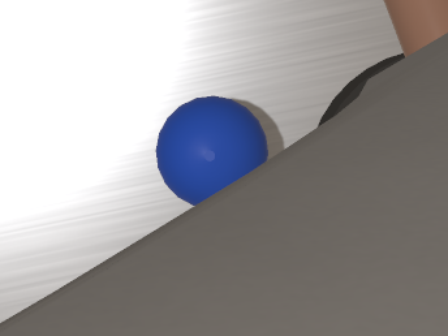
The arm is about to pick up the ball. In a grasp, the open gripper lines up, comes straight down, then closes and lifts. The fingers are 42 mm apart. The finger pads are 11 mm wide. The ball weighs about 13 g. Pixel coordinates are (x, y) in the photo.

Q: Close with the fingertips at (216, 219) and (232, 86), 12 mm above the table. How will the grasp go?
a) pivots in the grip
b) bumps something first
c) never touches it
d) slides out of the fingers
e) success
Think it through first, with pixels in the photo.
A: Way in: clear.
The fingers overlap it by 22 mm from their tips.
Width at the pads: 34 mm
Once gripped, the pads press on it head-on.
Weight: about 13 g
Center of mass: (212, 151), 4 mm horizontally from the middle of where it's gripped
The pads can hold that.
Answer: e
